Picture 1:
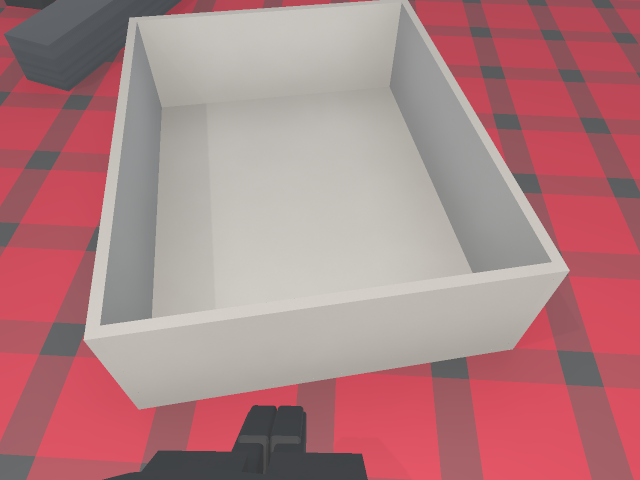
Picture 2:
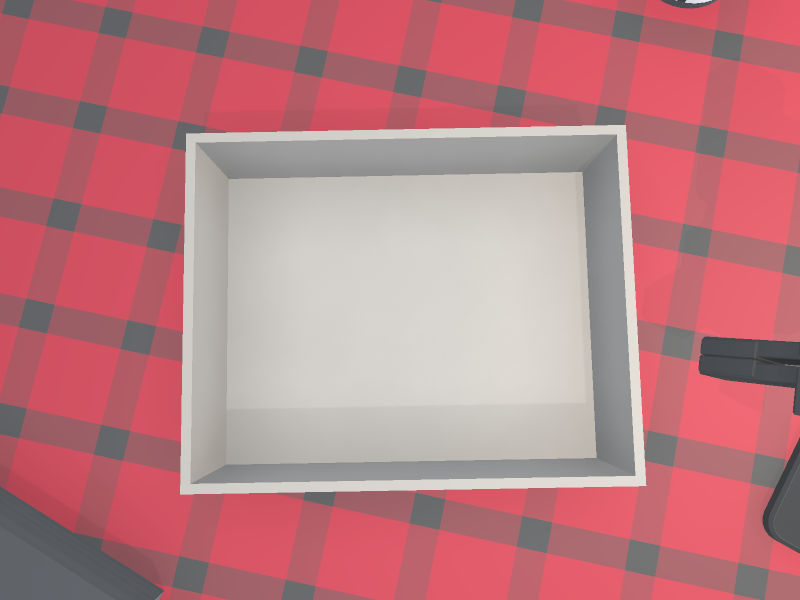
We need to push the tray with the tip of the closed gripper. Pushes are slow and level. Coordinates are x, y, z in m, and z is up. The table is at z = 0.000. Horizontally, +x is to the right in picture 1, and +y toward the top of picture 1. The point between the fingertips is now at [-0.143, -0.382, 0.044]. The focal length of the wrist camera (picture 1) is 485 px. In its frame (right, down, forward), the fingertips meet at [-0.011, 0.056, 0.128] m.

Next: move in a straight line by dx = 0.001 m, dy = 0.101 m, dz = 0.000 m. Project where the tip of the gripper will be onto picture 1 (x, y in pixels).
[293, 182]

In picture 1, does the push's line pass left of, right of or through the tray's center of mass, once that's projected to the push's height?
Through it

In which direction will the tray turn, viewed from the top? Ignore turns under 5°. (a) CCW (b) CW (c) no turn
c

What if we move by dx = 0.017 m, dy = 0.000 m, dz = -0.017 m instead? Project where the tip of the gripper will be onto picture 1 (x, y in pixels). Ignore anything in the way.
[338, 470]

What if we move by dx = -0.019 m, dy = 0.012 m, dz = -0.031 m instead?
[224, 441]
